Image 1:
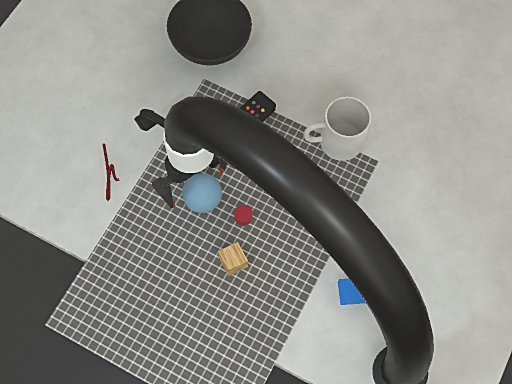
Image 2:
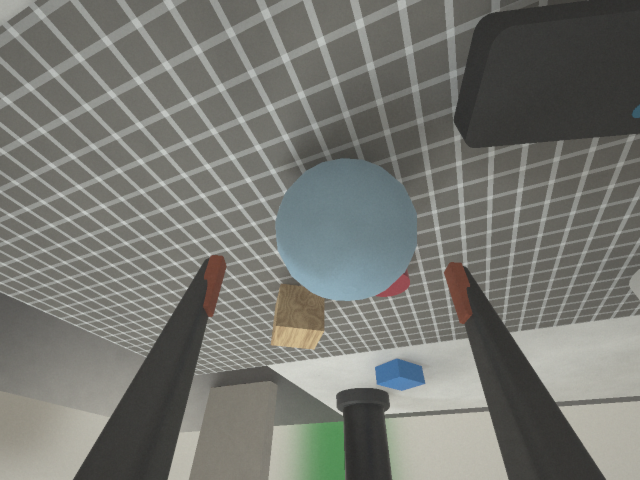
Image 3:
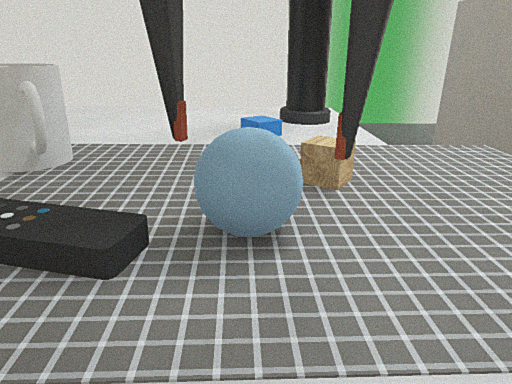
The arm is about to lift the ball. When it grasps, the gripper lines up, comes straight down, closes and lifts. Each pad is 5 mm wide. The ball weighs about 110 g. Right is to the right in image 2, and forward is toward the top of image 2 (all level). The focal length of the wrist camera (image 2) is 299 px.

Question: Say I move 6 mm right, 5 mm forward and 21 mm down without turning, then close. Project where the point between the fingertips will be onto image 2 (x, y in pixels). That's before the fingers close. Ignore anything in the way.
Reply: [349, 222]

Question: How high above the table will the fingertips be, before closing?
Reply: 38 mm

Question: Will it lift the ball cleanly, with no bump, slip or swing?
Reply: Yes.

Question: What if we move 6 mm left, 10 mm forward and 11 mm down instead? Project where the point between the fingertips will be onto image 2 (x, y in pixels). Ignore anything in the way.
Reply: [322, 230]

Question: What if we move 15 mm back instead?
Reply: [335, 281]

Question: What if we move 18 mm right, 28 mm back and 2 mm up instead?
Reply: [368, 301]

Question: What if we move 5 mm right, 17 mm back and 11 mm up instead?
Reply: [346, 304]

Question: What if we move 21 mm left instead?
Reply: [290, 263]

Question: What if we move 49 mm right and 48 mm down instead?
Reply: [421, 195]

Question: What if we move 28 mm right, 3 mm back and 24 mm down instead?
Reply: [389, 230]
